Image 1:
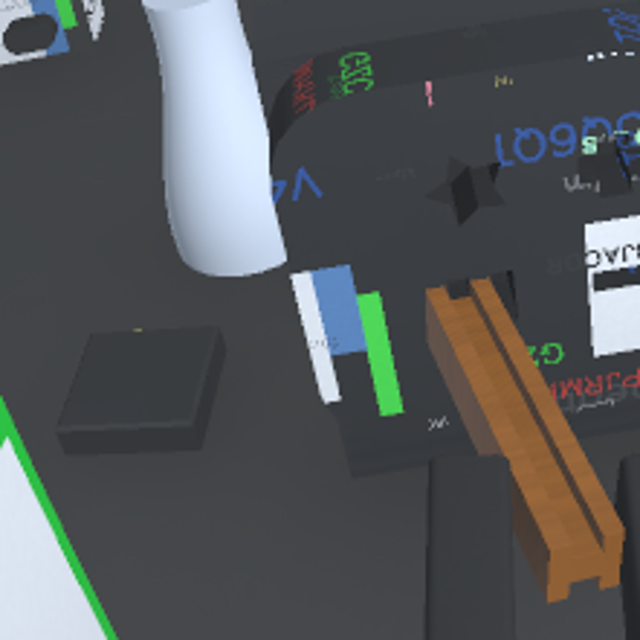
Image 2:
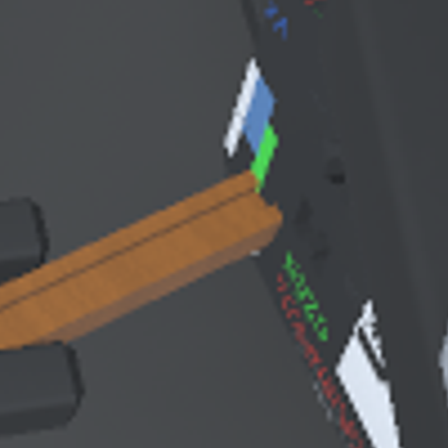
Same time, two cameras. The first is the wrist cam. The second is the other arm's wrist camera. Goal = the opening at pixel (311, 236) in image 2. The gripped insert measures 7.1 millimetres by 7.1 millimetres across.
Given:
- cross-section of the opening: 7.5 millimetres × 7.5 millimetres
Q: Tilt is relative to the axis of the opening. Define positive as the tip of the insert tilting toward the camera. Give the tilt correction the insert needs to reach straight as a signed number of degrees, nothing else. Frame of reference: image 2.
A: 4
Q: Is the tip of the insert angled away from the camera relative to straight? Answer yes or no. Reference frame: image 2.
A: yes
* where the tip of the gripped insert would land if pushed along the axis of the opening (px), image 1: [450, 275]
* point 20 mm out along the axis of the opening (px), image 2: [160, 277]
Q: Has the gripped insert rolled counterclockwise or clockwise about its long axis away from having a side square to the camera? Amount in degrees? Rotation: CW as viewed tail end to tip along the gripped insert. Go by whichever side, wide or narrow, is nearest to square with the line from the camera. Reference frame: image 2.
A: Unclear from this view: probably between 5° clockwise and 30° counterclockwise. I'd look again from closer, or from another side.
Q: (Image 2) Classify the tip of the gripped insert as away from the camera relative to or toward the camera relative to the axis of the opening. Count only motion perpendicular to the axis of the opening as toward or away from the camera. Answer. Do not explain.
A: toward
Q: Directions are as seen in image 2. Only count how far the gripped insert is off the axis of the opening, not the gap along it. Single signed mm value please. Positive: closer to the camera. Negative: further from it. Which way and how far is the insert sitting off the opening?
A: 2.6
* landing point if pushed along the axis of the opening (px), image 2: [306, 194]
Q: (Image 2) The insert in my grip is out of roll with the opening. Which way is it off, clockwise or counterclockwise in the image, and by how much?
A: Clockwise, by 7°.
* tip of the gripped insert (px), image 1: [457, 310]
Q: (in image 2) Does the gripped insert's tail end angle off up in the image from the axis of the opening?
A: no
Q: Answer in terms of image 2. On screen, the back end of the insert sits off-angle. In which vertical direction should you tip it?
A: Up
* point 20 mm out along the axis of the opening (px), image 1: [509, 420]
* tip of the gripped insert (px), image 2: [260, 206]
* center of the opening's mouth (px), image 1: [483, 301]
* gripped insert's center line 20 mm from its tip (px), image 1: [516, 429]
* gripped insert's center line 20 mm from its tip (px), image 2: [120, 273]
